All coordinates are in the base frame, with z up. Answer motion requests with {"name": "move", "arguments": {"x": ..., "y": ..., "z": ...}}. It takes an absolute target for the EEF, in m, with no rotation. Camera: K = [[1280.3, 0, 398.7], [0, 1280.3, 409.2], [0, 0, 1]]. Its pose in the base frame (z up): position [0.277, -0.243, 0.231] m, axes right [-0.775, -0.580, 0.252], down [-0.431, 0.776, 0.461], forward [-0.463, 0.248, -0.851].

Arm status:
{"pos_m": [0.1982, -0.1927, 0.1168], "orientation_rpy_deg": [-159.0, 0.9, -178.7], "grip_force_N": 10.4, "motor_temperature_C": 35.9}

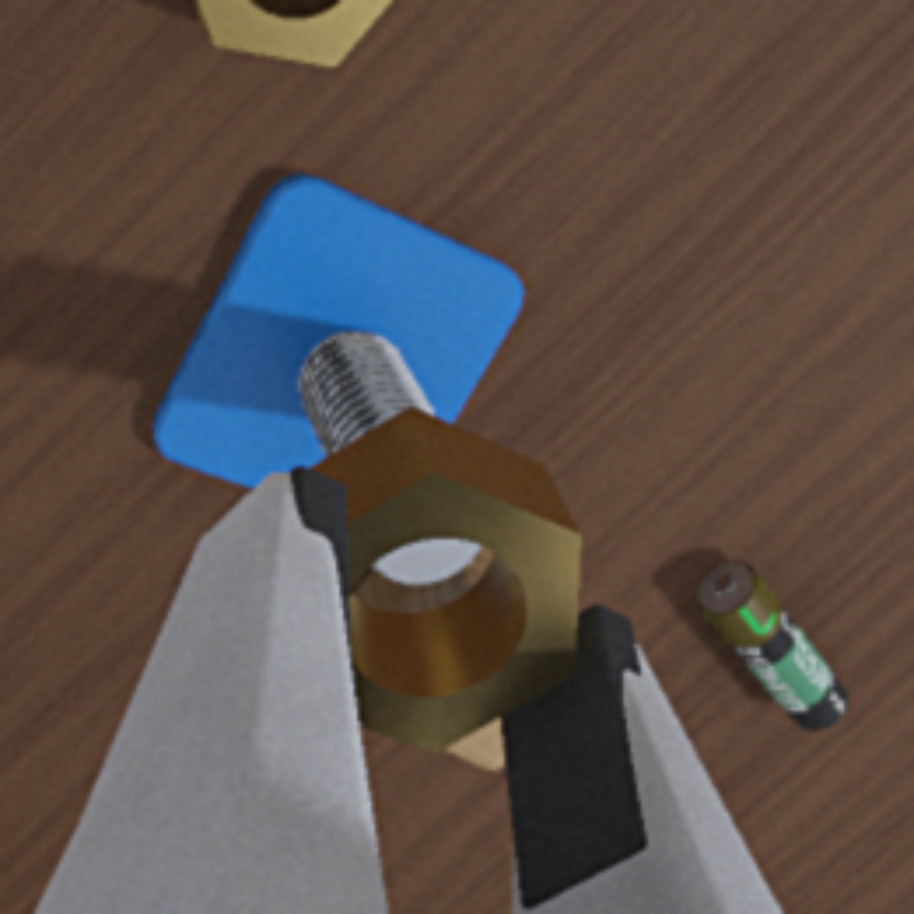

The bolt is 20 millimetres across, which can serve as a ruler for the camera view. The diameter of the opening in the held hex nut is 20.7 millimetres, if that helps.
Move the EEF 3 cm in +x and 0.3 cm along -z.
{"name": "move", "arguments": {"x": 0.2282, "y": -0.1927, "z": 0.1138}}
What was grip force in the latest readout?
10.4 N
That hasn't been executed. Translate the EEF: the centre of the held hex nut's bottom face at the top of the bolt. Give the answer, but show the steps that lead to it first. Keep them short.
Now at [0.1982, -0.1927, 0.1168]
Move by [-0.0184, 0.0085, -0.0268]
x: 0.1982 - 0.0184 = 0.1798
y: -0.1927 + 0.0085 = -0.1842
z: 0.1168 - 0.0268 = 0.0900
Answer: {"name": "move", "arguments": {"x": 0.1798, "y": -0.1842, "z": 0.0900}}
